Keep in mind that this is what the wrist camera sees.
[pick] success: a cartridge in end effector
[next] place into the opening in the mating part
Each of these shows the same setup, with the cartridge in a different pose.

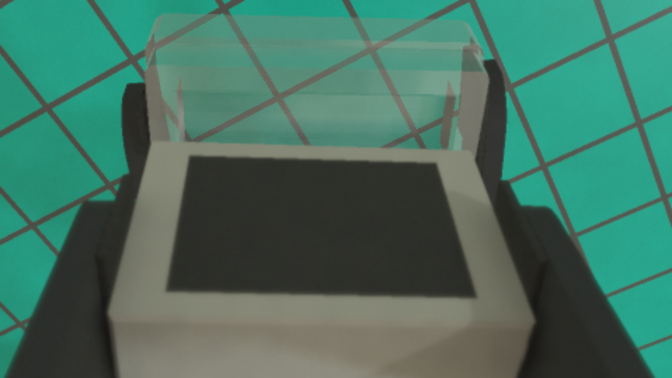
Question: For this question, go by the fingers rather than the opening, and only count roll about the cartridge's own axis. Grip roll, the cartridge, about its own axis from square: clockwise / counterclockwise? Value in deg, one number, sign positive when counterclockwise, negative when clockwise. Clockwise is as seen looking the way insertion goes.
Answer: -1
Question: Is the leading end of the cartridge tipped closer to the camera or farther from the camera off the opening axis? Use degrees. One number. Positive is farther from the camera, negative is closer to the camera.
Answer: -2
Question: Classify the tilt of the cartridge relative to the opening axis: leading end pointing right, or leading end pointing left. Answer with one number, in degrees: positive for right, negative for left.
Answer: 0
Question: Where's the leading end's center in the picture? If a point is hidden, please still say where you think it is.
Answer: (310, 176)
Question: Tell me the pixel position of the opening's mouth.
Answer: (316, 128)

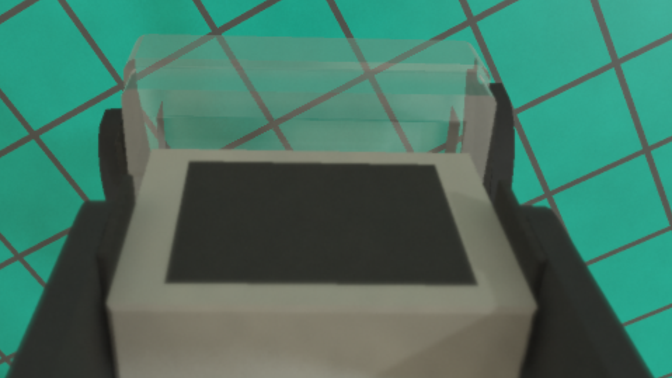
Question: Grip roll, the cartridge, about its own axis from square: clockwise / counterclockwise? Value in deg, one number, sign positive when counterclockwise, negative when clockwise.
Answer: 0
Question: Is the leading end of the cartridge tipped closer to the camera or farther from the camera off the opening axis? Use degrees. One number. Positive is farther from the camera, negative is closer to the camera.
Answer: 0
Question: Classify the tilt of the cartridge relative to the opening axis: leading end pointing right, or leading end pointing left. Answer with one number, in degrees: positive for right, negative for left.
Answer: 0
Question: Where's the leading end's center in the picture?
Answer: (310, 182)
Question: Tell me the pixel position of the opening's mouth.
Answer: (308, 157)

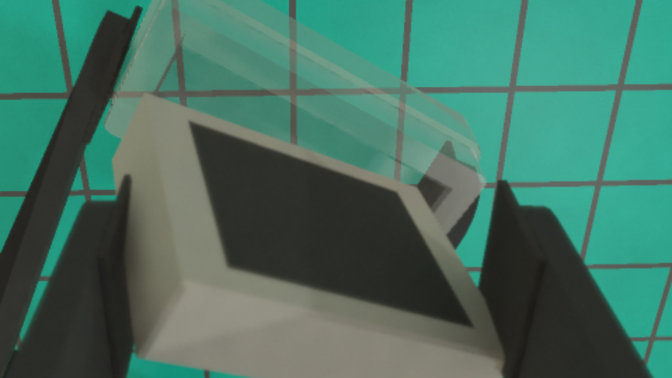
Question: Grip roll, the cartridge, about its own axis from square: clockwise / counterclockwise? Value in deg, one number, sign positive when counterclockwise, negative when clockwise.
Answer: -28
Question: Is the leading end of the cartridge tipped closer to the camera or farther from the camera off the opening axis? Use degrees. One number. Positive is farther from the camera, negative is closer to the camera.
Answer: -8
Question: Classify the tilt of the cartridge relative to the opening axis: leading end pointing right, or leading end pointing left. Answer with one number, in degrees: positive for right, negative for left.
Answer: -13
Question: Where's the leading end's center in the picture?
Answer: (275, 172)
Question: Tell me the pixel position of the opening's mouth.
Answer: (300, 155)

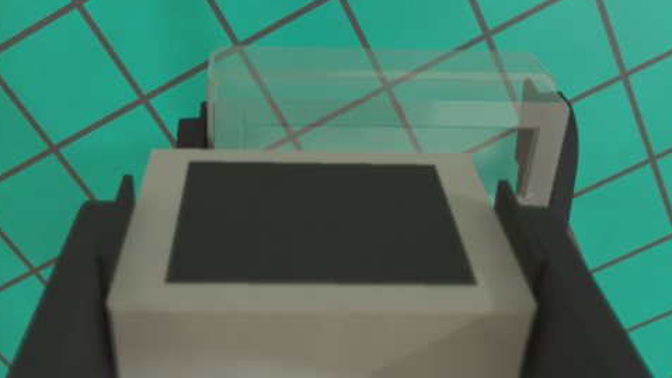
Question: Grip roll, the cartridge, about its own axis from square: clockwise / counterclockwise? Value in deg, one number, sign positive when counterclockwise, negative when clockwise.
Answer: 0
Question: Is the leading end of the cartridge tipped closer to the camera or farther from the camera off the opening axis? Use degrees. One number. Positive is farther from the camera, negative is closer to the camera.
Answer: -1
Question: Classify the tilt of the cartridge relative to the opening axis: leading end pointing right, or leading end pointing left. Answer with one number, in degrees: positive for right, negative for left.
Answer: +2
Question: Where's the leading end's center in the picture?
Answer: (310, 182)
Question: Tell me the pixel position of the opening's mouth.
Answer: (388, 163)

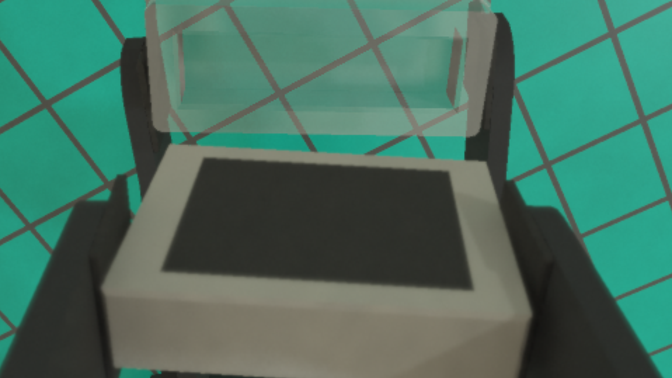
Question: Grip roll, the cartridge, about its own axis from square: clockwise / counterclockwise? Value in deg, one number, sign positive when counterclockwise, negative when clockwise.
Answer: 0
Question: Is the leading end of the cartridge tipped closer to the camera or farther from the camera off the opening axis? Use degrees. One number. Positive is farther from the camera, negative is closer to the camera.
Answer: +1
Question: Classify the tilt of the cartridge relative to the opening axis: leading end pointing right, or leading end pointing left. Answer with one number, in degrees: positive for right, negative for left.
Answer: +5
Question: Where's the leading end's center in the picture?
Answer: (325, 184)
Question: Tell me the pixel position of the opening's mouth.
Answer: (320, 74)
